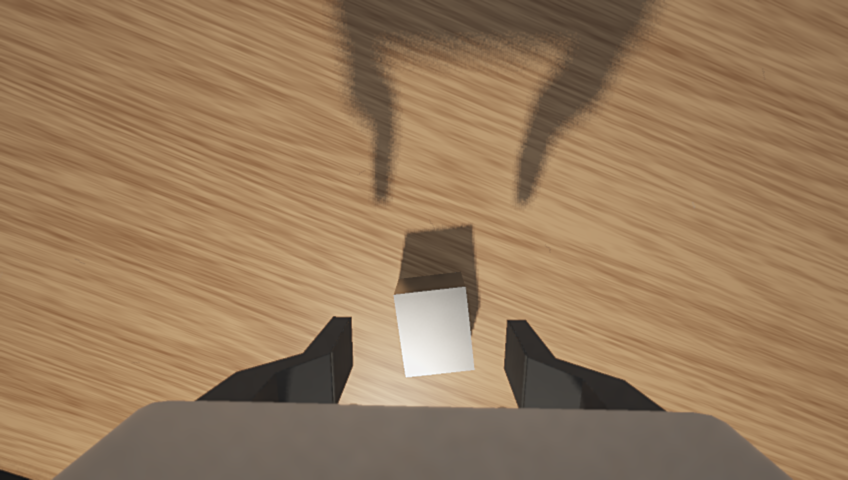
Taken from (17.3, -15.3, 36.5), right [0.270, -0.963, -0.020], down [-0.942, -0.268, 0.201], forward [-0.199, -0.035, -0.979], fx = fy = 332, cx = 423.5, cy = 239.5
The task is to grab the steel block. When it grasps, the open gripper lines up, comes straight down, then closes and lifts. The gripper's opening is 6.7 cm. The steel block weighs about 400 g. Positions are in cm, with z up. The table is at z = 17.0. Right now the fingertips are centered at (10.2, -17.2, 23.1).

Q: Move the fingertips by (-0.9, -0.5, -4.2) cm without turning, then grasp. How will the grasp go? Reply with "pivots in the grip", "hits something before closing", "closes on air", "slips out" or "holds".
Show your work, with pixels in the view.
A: Open fingertips: (374, 320) and (492, 322)
Their height above the table: 1.9 cm
Way in: clear.
The fingers overlap it by 0.9 cm from their tips.
Width at the pads: 4.1 cm
Once gripped, the pads press on it head-on.
Weight: about 400 g
Center of mass: (434, 322), 0.3 cm horizontally from the middle of where it's gripped
The pads can hold that.
Answer: holds

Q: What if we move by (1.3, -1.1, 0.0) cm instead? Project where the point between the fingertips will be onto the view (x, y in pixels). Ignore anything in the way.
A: (460, 323)

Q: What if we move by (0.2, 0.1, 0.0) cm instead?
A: (427, 337)
